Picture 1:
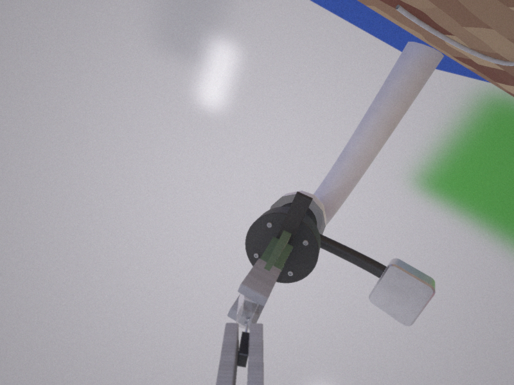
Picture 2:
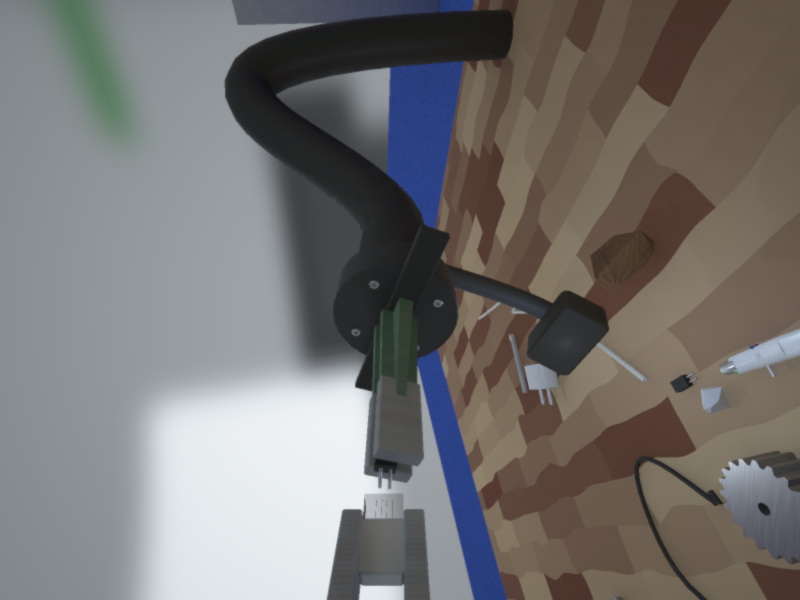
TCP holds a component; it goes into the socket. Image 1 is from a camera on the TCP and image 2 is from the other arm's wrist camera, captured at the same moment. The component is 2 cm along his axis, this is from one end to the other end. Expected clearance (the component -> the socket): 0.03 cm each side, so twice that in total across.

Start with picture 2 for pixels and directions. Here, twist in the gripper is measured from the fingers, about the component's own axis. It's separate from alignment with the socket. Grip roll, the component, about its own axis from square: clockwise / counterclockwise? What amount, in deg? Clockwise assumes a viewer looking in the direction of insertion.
Clockwise, 8 degrees
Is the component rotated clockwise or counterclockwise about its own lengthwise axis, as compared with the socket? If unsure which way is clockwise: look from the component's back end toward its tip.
Counterclockwise
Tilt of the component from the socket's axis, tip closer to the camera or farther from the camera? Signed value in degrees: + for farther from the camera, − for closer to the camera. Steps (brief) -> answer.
Tip at [384, 487]
10 mm back along its center line: [385, 462]
If it were straight, that would be at [385, 461]
The difference has a component of 0.9 px farther from the camera
At about 1.54 px/mm, that's 0.9 / 1.54 = 0.6 mm
Its back end leans asin(0.6 / 10) = 3° that way, so its tip points closer to the camera
=> -3
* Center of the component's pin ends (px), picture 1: [246, 326]
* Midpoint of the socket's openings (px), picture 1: [247, 320]
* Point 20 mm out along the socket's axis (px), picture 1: [245, 352]
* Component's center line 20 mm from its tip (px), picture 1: [242, 360]
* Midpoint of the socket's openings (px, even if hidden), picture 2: [384, 499]
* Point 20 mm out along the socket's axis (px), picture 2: [386, 448]
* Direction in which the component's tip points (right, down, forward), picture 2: [0.00, 0.55, -0.83]
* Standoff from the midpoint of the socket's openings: 4.3 mm
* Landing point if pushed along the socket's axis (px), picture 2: [384, 499]
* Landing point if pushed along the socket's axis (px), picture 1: [247, 320]
